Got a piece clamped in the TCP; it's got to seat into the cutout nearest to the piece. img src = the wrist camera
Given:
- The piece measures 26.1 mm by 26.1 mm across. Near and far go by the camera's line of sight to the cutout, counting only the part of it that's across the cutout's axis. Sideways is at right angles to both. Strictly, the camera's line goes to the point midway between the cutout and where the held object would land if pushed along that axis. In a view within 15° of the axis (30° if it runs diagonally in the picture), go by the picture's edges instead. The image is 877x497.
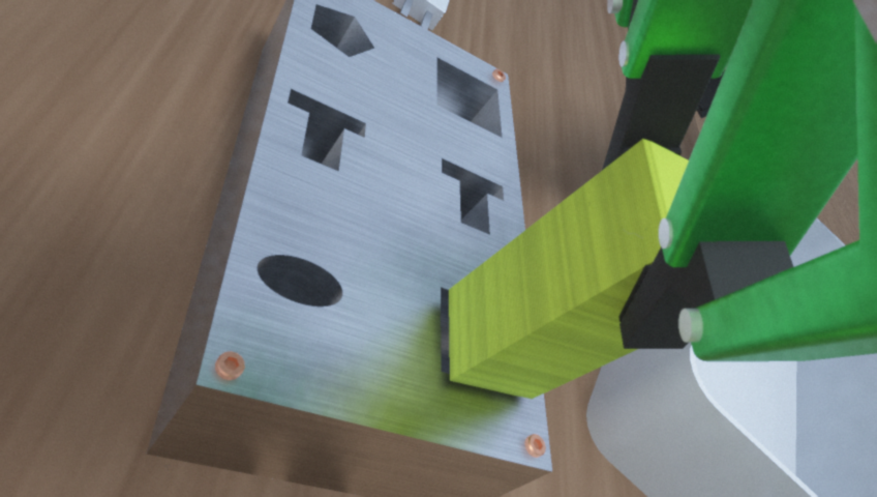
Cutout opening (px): (481, 340)
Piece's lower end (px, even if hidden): (487, 345)
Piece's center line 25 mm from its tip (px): (547, 308)
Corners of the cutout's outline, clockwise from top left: (440, 286), (515, 314), (523, 395), (441, 371)
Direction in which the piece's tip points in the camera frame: [-0.53, 0.46, 0.71]
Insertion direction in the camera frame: [-0.53, 0.53, 0.66]
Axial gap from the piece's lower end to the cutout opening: 2.4 mm
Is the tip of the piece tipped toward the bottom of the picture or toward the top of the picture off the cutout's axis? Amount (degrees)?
Up, 4°
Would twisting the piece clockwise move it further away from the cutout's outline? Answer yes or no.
No
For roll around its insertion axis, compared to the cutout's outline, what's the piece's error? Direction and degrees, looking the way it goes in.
Counterclockwise 3°
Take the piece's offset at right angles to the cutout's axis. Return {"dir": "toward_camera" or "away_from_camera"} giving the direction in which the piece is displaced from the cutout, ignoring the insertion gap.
{"dir": "toward_camera"}
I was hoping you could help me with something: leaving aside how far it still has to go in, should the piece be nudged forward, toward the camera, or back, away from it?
back
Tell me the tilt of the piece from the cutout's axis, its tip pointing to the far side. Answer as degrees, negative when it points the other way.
+4
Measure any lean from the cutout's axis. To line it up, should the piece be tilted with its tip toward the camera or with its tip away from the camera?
Tilt it 4° with its tip toward the camera.
